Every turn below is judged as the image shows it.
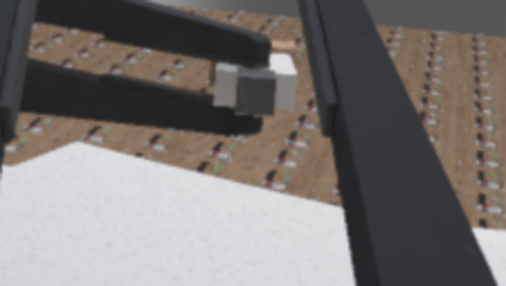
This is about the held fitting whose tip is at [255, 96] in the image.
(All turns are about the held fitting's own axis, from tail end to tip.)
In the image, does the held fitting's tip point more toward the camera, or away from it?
Toward
